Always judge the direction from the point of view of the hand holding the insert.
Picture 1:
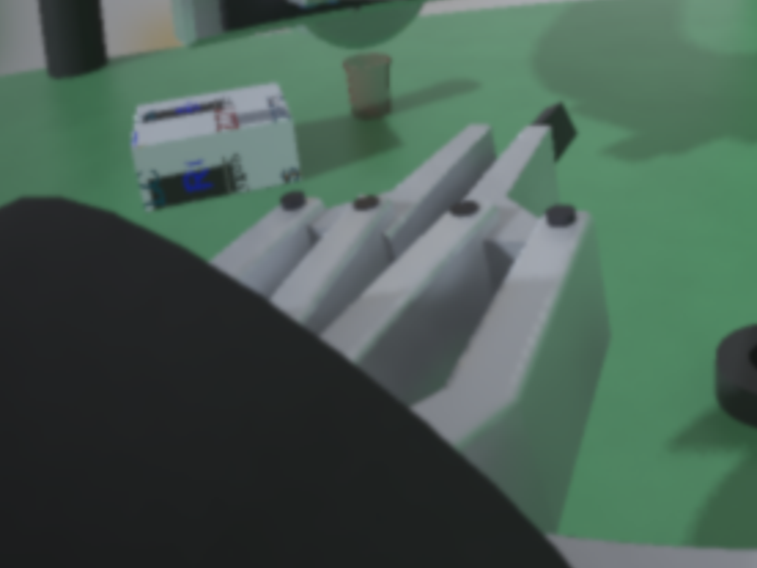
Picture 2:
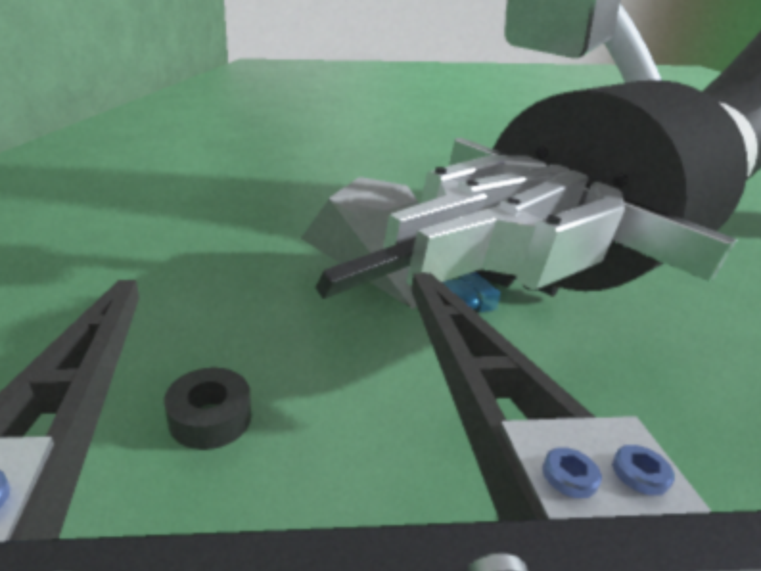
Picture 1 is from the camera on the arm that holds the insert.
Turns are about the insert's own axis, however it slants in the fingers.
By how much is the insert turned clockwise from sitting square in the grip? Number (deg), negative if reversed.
-22

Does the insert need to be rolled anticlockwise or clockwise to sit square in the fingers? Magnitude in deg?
Clockwise, 22°
